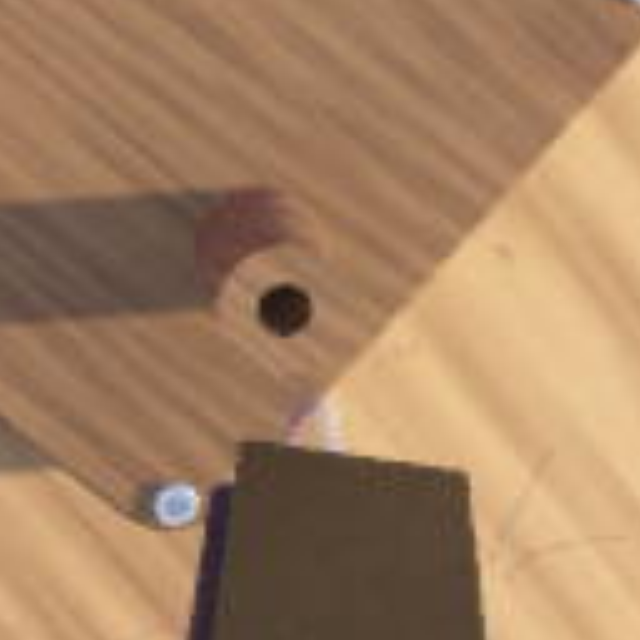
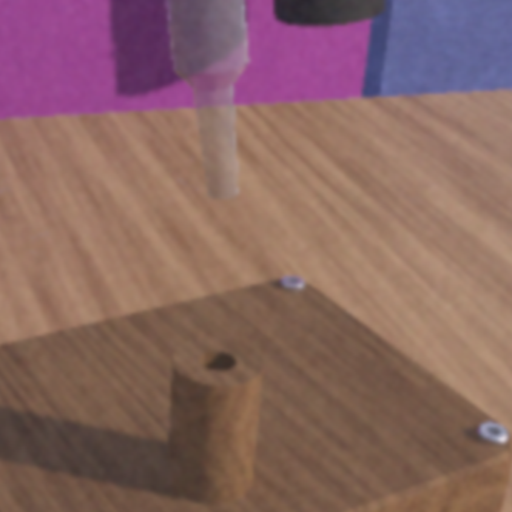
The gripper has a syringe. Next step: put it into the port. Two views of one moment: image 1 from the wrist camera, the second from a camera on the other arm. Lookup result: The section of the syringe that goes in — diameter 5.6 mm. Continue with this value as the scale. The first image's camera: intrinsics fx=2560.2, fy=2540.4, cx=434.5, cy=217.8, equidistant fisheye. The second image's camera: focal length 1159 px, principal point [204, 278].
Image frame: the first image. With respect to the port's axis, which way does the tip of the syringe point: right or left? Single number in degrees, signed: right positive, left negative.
+9
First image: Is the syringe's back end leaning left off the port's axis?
Yes
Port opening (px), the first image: [284, 310]
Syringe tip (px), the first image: [313, 411]
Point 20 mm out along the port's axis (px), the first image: [311, 375]
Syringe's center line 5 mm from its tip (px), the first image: [311, 429]
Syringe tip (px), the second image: [223, 194]
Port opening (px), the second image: [218, 360]
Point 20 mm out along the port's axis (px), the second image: [227, 247]
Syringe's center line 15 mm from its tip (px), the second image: [213, 94]
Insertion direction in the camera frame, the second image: [-0.06, 0.88, 0.47]
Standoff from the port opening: 28.6 mm
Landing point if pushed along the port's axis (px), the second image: [210, 360]
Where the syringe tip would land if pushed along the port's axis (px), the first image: [274, 314]
